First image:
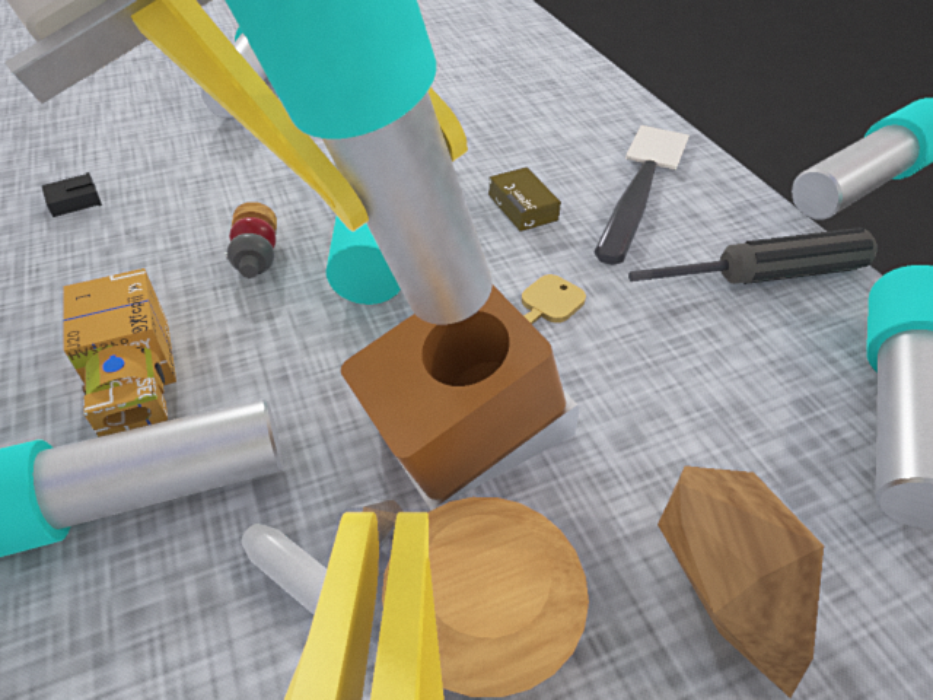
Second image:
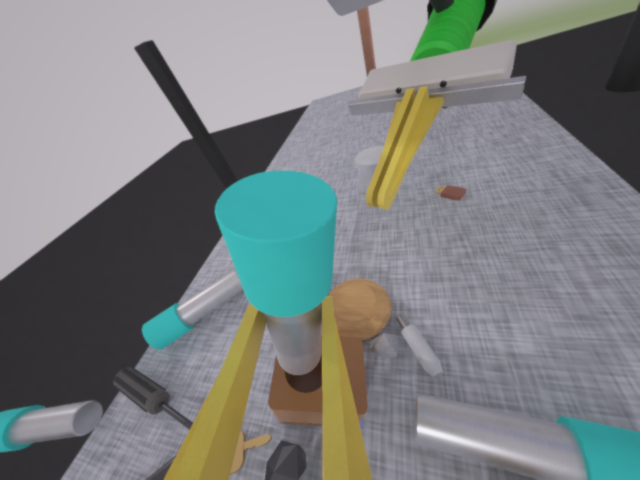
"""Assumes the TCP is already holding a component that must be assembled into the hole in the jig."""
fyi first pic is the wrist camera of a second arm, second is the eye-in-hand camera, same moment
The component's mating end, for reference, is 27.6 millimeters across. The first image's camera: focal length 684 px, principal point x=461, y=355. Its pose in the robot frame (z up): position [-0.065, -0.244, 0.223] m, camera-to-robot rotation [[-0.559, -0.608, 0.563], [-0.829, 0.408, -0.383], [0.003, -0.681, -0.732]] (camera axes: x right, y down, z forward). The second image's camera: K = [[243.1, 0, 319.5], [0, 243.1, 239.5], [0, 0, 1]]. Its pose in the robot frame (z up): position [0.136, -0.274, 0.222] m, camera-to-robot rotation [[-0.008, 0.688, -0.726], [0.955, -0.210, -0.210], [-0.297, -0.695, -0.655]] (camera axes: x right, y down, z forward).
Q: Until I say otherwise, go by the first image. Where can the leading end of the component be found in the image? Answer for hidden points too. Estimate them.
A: x=450, y=291
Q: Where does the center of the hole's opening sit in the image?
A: x=465, y=347
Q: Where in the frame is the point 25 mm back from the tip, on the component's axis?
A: x=428, y=238
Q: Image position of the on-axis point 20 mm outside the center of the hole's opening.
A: x=450, y=314
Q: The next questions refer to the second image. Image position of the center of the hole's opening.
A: x=306, y=367
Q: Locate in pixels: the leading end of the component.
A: x=299, y=351
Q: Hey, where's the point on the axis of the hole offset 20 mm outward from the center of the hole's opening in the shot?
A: x=305, y=356
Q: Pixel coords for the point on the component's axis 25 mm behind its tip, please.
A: x=296, y=333
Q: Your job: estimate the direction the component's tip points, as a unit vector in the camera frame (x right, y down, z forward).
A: [0.00, 0.72, 0.70]
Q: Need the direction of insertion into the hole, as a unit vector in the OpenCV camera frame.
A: [0.00, 0.72, 0.70]
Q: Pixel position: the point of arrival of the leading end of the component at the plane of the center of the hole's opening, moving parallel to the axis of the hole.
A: x=301, y=367
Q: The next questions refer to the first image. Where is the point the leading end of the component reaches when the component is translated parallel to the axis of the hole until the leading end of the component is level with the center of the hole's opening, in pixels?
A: x=472, y=340
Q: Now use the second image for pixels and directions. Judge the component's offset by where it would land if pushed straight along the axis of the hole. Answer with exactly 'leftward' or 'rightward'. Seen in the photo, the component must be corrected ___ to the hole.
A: rightward
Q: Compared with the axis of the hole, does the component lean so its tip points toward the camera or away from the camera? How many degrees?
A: 0°
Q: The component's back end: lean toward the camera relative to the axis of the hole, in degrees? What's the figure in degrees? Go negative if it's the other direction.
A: 0
